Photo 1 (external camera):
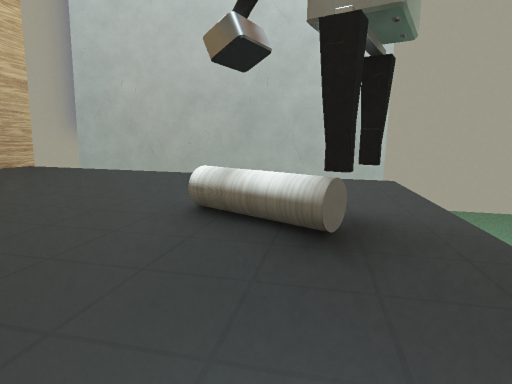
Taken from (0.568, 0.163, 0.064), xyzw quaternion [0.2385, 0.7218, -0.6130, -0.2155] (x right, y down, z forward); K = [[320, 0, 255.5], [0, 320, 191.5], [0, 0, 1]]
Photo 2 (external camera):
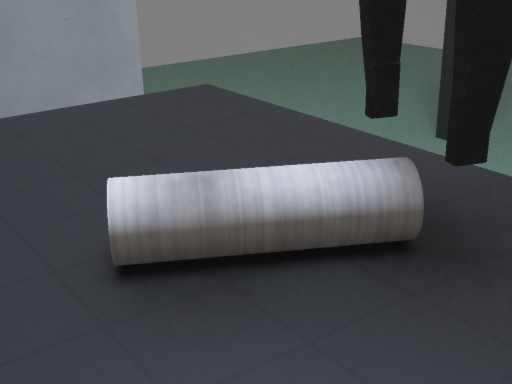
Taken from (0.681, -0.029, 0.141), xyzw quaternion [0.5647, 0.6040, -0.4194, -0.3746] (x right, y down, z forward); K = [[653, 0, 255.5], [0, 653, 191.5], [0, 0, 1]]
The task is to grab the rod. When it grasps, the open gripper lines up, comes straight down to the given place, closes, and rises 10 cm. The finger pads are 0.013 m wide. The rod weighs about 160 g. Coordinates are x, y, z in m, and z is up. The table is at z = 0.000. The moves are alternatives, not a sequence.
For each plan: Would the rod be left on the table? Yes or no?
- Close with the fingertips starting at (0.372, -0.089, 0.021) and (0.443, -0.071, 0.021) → No
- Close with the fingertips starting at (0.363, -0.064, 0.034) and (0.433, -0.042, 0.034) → Yes
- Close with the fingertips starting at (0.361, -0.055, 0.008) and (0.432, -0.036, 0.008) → No
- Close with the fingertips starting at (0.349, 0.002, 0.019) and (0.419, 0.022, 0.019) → No
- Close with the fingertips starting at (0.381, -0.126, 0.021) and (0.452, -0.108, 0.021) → No
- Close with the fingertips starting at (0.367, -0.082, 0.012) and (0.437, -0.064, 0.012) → No
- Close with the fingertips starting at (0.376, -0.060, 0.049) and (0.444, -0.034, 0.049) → Yes
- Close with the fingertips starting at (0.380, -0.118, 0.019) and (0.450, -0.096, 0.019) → No
